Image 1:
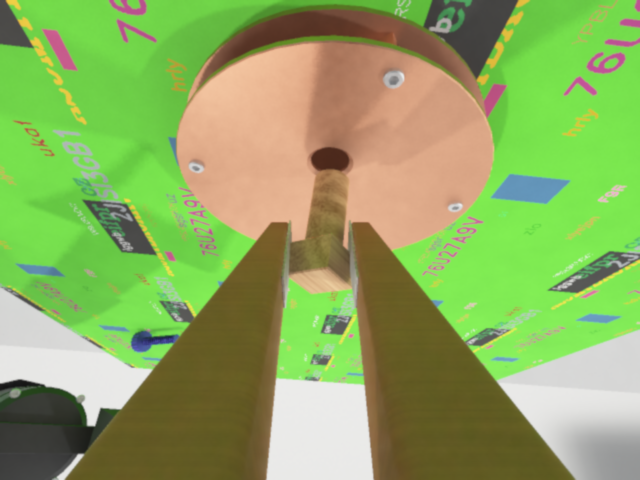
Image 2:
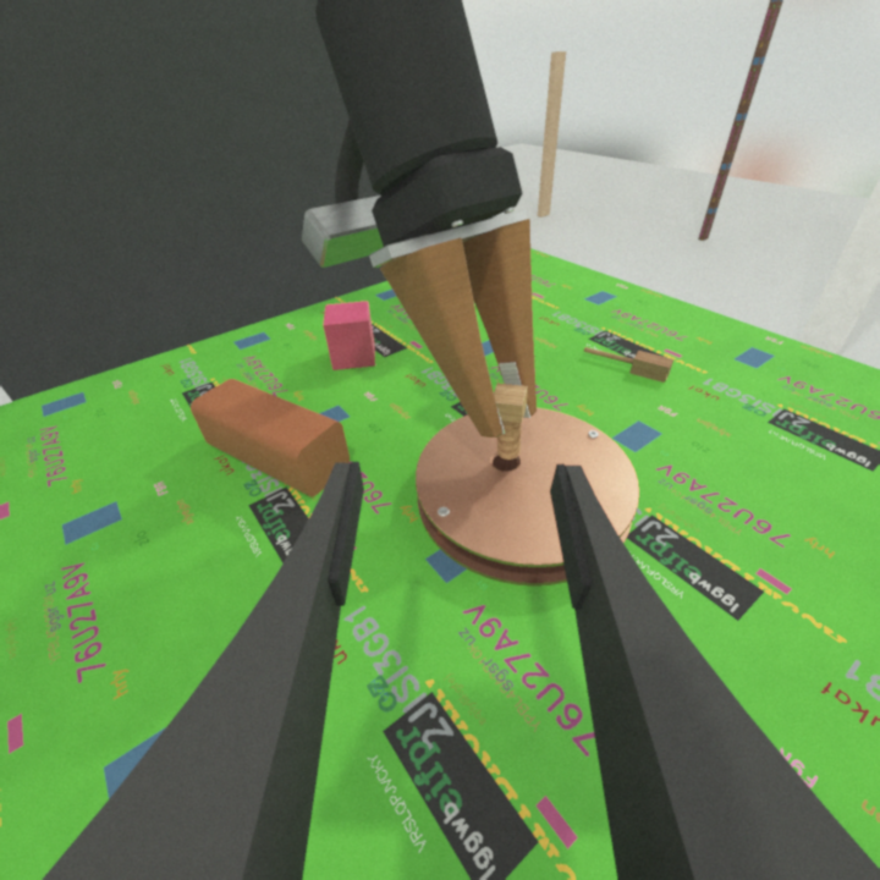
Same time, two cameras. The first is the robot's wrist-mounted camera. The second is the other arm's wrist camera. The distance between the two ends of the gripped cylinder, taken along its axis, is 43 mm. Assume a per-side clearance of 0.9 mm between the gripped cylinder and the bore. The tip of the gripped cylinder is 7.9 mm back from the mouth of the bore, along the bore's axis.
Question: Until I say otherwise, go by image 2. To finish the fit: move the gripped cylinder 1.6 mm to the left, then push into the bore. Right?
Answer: No. Swing the gripped cylinder's back end 2° to the right and 3° further from the camera, pivoting on its tip. Then make that move, and push it straight in.
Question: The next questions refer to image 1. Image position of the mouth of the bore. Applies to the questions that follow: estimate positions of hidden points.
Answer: (330, 163)
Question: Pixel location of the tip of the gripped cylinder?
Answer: (332, 181)
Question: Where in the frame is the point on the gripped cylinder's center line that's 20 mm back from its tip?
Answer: (326, 224)
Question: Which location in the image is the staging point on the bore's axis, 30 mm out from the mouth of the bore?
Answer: (326, 227)
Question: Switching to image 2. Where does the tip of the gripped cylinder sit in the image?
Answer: (508, 451)
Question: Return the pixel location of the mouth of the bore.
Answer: (505, 460)
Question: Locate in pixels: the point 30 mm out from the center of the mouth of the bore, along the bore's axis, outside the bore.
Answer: (507, 421)
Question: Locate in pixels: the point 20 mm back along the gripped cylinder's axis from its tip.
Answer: (509, 425)
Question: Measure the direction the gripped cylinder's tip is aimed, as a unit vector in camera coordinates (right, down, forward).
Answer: [0.09, 0.72, 0.68]
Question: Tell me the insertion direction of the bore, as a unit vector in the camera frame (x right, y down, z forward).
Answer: [0.04, 0.76, 0.65]
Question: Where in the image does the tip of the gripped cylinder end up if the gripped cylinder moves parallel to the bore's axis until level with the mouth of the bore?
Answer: (508, 460)
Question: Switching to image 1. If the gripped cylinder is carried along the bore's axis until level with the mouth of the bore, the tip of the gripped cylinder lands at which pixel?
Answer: (332, 165)
